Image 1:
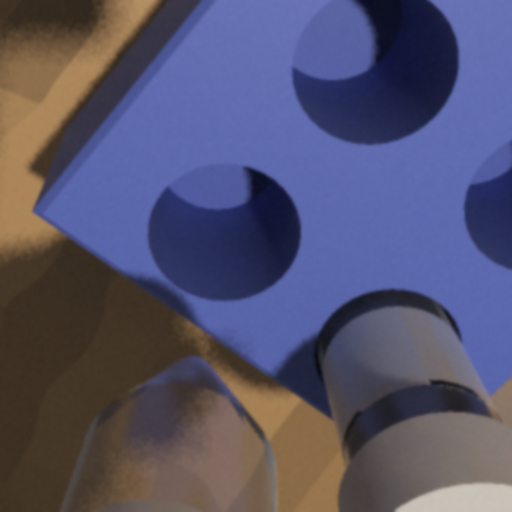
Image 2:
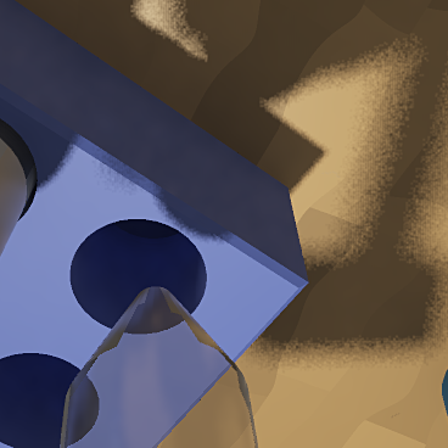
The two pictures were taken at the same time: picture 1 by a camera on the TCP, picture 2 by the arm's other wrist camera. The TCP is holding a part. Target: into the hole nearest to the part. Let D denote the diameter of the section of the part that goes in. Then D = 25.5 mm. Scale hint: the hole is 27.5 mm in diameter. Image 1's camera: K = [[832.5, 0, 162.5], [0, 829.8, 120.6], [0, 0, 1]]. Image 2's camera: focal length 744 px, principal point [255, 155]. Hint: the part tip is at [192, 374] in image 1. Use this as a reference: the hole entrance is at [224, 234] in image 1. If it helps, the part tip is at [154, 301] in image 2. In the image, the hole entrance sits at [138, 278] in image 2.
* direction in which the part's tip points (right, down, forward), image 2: [-0.14, -0.47, 0.87]
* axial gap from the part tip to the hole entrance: 25 mm
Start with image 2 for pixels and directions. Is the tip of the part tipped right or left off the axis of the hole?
left
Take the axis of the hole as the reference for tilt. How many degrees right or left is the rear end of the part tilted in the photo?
6° right.
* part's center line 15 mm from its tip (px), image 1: [183, 433]
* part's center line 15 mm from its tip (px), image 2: [156, 366]
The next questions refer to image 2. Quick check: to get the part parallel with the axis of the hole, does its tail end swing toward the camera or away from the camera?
toward
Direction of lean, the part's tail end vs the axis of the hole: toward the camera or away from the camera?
away
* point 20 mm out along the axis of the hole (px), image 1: [228, 292]
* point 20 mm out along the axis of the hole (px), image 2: [129, 341]
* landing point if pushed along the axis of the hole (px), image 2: [163, 227]
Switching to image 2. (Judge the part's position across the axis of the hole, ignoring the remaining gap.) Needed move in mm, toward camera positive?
-12 mm
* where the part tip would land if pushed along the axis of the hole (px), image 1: [192, 290]
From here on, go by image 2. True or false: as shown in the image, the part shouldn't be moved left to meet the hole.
False
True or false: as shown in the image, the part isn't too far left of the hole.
True
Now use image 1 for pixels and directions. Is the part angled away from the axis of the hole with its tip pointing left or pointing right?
right
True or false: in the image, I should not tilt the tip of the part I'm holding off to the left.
False
